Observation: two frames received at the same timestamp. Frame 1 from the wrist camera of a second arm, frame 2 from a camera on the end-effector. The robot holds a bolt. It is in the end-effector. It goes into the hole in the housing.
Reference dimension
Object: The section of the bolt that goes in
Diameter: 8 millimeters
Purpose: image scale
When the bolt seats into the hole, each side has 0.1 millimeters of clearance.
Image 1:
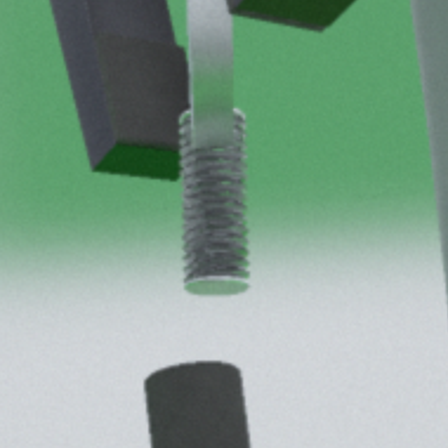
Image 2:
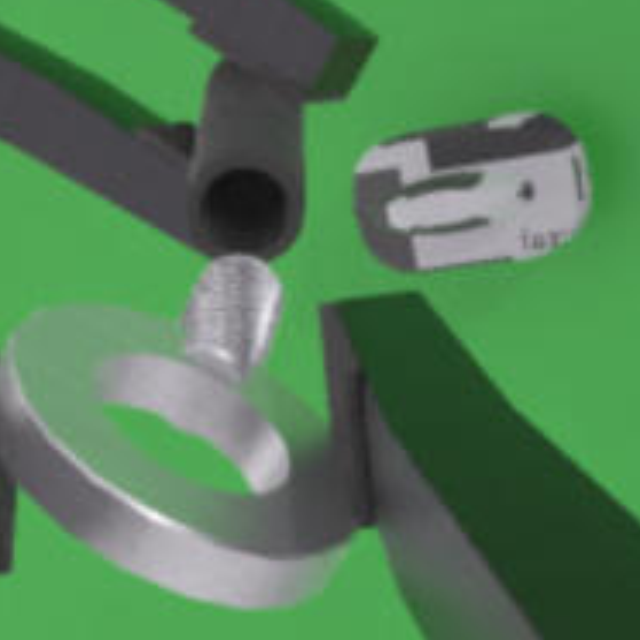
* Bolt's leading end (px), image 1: (216,289)
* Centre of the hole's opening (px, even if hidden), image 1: (192,374)
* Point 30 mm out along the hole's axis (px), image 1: (161,127)
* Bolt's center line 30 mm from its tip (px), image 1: (210,38)
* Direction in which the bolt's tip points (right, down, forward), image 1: [0.03, 1.00, -0.09]
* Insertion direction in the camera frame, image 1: [0.12, 0.98, -0.18]
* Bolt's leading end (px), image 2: (240,295)
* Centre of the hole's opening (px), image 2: (244,211)
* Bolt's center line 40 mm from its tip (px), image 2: (152,508)
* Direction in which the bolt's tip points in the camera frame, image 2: [0.17, -0.37, 0.91]
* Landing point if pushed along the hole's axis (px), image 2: (243,257)
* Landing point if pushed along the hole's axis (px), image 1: (227,375)

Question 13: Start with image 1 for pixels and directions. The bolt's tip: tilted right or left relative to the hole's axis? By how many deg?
Left, 5.6°

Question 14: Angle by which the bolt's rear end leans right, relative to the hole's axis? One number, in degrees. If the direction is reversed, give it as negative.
5.6

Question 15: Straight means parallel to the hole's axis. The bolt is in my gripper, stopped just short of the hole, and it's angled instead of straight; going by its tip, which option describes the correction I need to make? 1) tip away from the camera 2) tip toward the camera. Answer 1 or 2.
2

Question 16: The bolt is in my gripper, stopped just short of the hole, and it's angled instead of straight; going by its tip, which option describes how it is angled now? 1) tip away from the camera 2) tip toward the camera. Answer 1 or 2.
1

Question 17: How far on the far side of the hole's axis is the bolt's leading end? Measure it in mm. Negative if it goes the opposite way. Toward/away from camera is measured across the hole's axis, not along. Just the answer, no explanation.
2

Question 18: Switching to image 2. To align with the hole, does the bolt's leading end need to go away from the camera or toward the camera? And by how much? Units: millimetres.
Toward, 4 mm

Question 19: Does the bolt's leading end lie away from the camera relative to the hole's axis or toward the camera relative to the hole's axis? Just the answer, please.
Away
